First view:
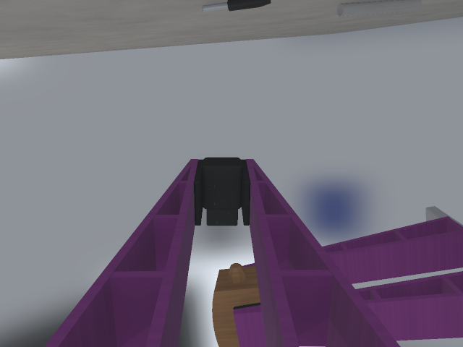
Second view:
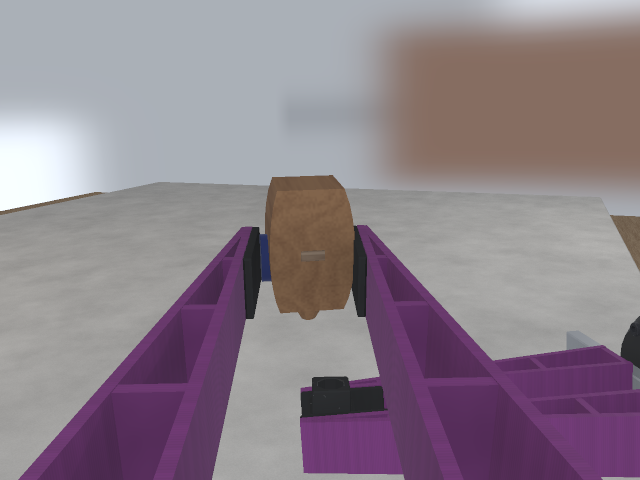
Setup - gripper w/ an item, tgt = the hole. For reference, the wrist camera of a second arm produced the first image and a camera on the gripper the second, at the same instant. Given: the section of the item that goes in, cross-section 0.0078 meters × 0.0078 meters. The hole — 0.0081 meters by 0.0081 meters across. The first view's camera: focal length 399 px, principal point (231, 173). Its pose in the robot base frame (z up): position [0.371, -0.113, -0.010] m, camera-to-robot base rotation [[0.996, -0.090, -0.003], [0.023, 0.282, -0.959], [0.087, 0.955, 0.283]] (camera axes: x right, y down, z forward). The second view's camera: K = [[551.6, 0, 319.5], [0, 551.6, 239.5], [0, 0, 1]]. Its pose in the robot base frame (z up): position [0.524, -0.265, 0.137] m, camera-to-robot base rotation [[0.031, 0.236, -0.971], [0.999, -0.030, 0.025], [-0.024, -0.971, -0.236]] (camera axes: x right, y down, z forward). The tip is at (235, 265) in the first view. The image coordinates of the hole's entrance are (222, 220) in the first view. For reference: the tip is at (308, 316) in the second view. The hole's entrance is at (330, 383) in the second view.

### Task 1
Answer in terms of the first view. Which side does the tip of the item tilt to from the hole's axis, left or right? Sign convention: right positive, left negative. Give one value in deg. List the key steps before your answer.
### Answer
Tip at (235, 265)
10 mm back along its center line: (239, 285)
If it were straight, that would be at (235, 286)
The difference has a component of 3.9 px right
At about 2.31 px/mm, that's 3.9 / 2.31 = 1.7 mm
Its rear end leans asin(1.7 / 10) = 10° that way, so its tip points left
So: -10

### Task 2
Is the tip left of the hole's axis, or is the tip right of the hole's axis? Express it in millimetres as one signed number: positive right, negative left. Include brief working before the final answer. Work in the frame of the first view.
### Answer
Tip at (235, 265), hole at (222, 220)
Gap along the axis ≈ 23.5 mm
Pushed straight in, it lands at (235, 214)
Its miss has a component of 13.5 px right
Scale that way ≈ 2.48 px/mm
Offset = 13.5 / 2.48 = 5.4 mm
So: 5.4

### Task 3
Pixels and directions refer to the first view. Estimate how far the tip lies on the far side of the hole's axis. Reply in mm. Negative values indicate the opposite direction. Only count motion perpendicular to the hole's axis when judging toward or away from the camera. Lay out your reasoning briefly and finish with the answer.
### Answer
The first view: tip at (235, 265), hole at (222, 220)
The second view: tip at (308, 316), hole at (330, 383)
Let g be the gap along the axis, d the offset away from the first view's camera, and s the offset to the right in the first view
s ≈ 5.4 mm
In the first view it looks 19.2 mm out along the axis: 0.92 g - 0.38 d + 0.01 s = 19.2
In the second view it looks -6.5 mm across the axis (right is positive): -1.0 d + 0.06 s = -6.5
Solving: g = 23.6 mm, d = 6.8 mm
So: 6.8

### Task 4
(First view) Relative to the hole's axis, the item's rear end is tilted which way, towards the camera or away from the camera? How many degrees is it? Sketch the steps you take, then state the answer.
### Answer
Tip at (235, 265)
10 mm back along its center line: (239, 285)
If it were straight, that would be at (235, 286)
The difference has a component of 0.0 px towards the camera
At about 1.25 px/mm, that's 0.0 / 1.25 = 0.0 mm
Its rear end leans asin(0.0 / 10) = 0° that way
So: 0°
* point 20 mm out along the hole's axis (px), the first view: (222, 266)
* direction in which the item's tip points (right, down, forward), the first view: [-0.16, -0.95, -0.27]
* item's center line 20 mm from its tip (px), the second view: (307, 253)
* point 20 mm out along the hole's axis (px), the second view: (330, 322)
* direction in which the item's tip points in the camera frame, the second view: [0.00, 0.95, 0.31]
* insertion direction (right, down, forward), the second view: [0.01, 0.99, 0.15]
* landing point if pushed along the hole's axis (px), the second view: (309, 391)
